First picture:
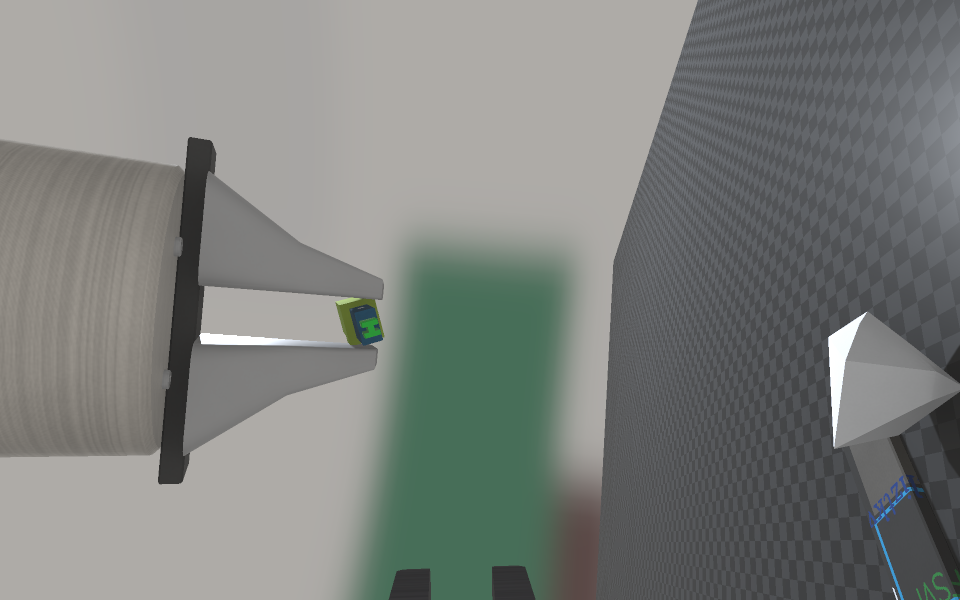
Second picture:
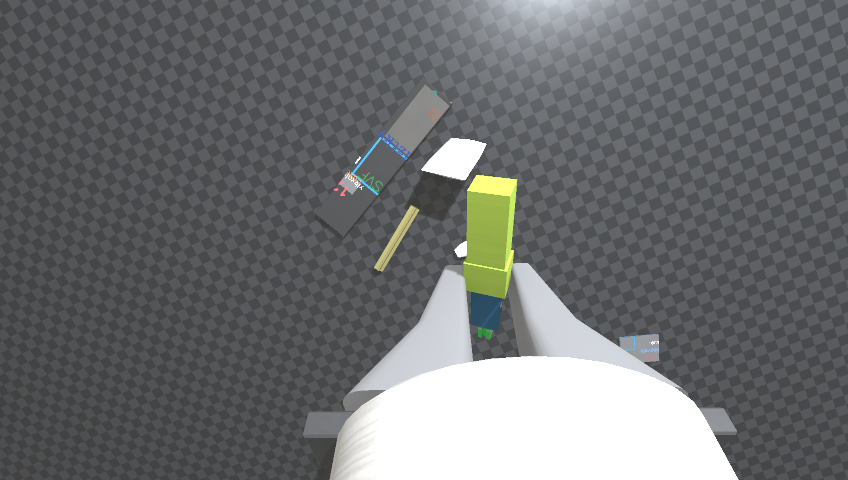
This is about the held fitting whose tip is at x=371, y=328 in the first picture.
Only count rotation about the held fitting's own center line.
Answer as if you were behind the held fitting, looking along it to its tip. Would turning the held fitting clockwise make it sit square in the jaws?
No
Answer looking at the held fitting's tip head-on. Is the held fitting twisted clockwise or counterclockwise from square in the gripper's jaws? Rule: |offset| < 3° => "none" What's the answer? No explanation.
Counterclockwise
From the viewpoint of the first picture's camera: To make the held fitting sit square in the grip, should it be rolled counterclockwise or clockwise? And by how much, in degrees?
Clockwise, 20°
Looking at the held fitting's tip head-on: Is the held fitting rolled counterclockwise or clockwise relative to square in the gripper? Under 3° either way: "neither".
Counterclockwise
